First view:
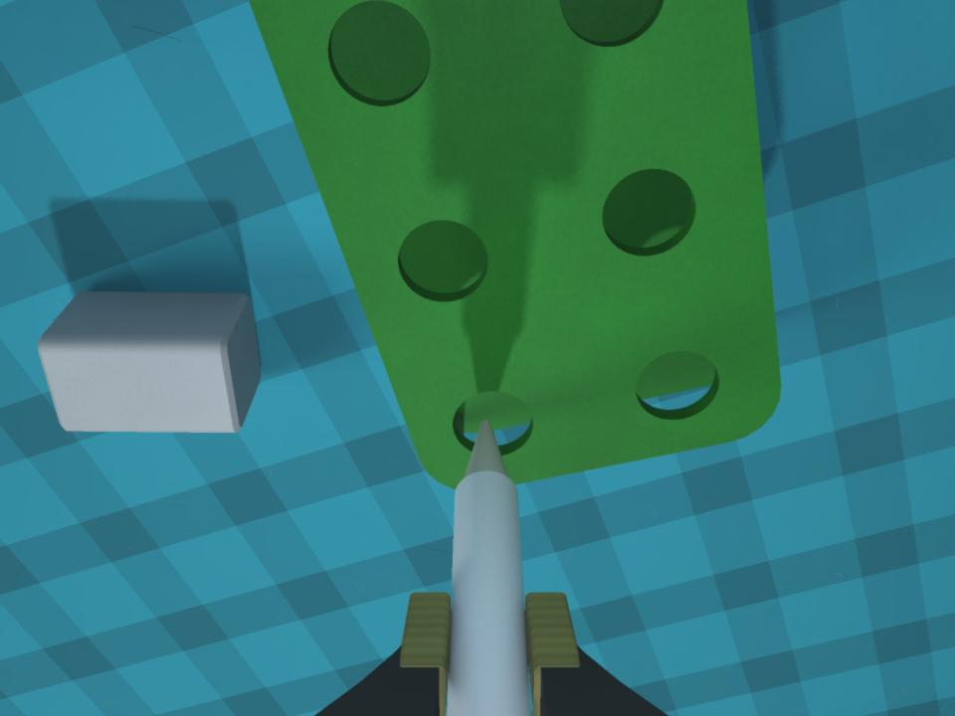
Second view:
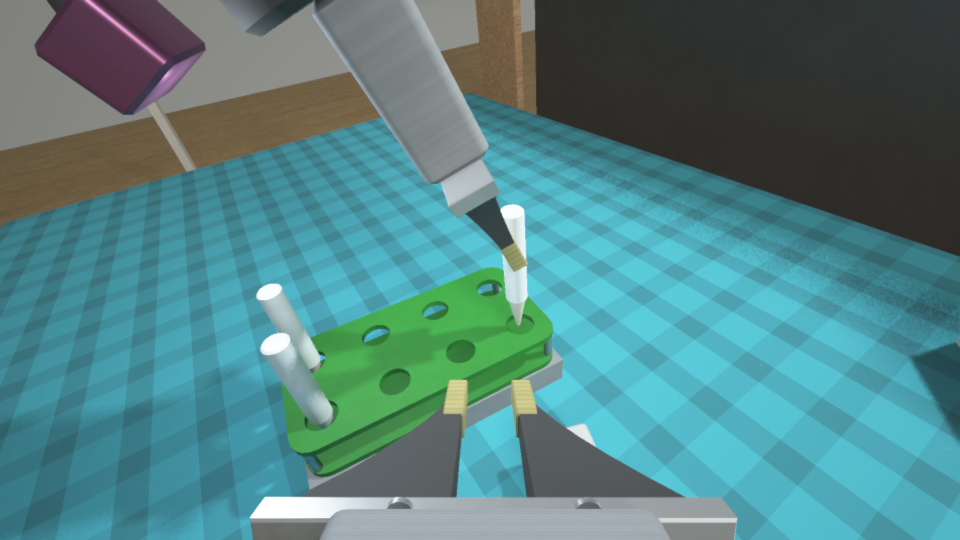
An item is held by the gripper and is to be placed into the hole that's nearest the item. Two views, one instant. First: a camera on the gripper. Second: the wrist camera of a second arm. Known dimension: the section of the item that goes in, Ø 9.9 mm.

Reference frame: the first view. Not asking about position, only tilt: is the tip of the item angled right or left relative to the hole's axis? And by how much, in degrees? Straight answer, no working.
Right, 0.1 degrees
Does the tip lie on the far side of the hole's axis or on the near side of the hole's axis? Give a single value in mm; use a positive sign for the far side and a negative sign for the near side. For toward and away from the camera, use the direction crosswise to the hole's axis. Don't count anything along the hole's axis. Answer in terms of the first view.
-1.3
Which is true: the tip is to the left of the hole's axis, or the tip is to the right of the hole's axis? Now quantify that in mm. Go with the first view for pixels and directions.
Left, 1.5 mm
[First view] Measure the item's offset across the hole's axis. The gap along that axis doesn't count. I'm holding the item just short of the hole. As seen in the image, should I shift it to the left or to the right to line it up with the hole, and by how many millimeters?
To the right, 1.5 mm
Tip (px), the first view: (485, 423)
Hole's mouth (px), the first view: (492, 424)
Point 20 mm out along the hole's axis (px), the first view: (494, 486)
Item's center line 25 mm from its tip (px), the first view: (486, 503)
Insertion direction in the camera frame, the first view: [0.00, -0.52, 0.85]
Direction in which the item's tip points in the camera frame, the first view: [0.00, -0.53, 0.85]
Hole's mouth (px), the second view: (519, 323)
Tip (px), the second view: (518, 324)
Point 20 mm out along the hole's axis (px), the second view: (518, 299)
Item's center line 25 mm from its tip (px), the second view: (516, 293)
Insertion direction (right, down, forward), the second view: [0.10, 0.77, 0.63]
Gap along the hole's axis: 1.5 mm
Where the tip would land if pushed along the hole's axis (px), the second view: (518, 326)
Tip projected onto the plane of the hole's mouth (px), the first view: (485, 419)
